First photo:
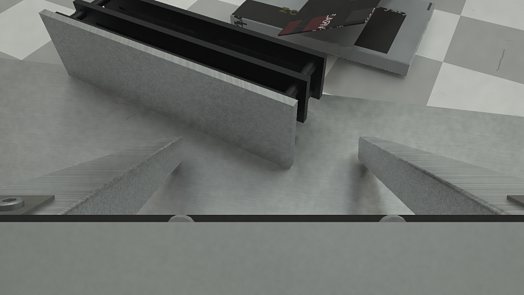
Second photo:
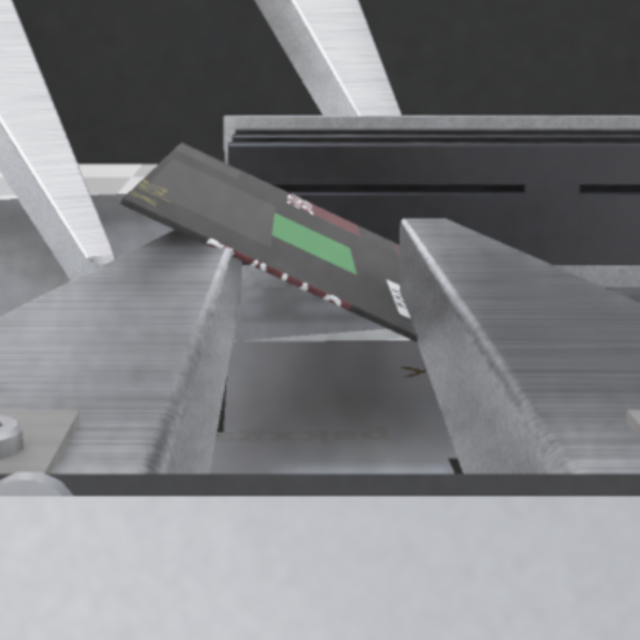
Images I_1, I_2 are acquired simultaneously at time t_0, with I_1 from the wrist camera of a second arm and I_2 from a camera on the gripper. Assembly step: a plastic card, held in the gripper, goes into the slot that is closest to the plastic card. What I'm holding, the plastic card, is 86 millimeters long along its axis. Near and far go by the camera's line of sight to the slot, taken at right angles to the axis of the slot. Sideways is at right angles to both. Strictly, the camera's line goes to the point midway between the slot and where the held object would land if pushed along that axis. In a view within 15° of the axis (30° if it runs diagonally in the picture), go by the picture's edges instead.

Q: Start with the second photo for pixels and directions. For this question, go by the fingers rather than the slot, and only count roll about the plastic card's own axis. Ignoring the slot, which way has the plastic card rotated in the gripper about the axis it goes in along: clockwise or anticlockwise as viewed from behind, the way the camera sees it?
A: clockwise
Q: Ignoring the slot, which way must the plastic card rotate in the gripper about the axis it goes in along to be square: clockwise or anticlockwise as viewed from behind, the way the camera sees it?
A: anticlockwise
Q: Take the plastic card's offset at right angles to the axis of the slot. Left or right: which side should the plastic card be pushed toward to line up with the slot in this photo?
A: right
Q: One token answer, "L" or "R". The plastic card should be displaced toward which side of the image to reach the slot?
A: R
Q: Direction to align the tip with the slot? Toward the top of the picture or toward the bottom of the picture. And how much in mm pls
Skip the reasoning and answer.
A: Down, 0.9 mm
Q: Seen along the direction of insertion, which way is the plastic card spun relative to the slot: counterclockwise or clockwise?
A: It's spun clockwise.
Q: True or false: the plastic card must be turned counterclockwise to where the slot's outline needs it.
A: True
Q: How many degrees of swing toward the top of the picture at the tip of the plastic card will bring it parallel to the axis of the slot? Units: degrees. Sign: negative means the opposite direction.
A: 1
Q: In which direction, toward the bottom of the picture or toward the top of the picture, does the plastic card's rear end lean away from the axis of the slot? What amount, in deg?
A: Up, 1°
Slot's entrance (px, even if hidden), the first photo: (261, 49)
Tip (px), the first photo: (317, 29)
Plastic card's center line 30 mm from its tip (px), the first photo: (338, 3)
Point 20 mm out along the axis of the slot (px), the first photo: (279, 29)
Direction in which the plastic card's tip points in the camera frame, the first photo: [-0.49, 0.68, -0.56]
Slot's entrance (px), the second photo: (396, 189)
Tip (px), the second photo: (308, 204)
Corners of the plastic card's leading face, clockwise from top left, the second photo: (188, 145), (429, 259), (427, 263), (186, 149)
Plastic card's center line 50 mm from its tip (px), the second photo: (312, 246)
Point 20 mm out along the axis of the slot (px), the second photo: (404, 203)
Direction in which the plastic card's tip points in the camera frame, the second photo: [0.00, -0.16, 0.99]
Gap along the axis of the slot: 28.4 mm
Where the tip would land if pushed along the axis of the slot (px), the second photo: (307, 185)
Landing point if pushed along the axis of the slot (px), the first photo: (294, 58)
